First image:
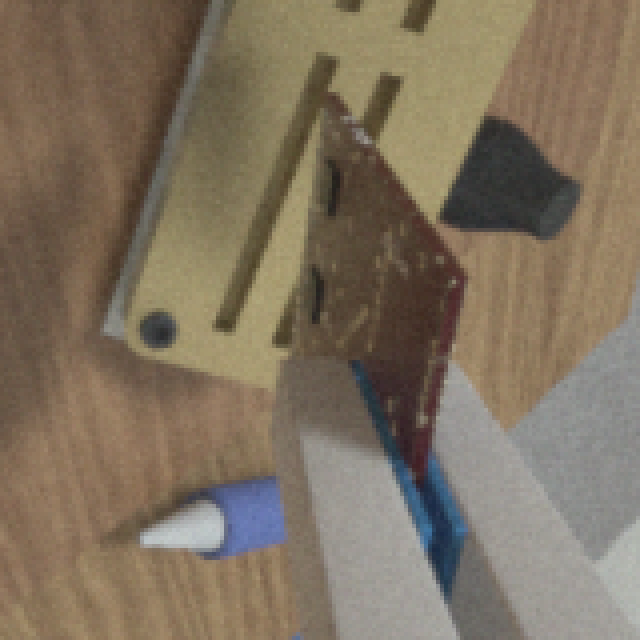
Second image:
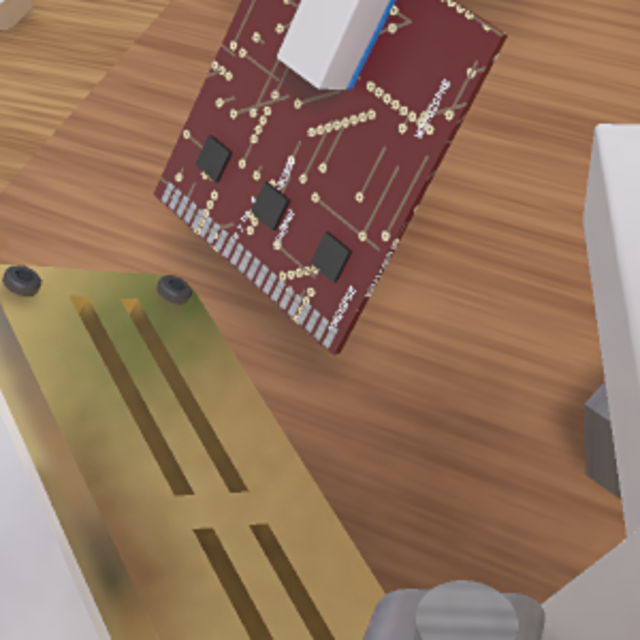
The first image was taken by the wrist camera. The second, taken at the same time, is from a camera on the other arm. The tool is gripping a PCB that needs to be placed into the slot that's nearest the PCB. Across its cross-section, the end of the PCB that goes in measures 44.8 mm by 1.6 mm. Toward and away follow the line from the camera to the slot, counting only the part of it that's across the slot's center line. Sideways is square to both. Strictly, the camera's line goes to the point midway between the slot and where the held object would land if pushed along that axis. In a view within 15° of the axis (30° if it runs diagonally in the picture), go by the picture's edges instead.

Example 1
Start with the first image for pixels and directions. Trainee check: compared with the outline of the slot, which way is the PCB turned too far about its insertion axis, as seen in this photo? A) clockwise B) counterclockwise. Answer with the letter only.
B
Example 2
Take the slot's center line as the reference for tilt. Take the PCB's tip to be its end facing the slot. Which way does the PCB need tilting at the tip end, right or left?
Left
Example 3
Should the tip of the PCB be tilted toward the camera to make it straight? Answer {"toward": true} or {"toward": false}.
{"toward": false}
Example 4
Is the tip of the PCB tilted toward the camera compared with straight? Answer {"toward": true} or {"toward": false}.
{"toward": true}
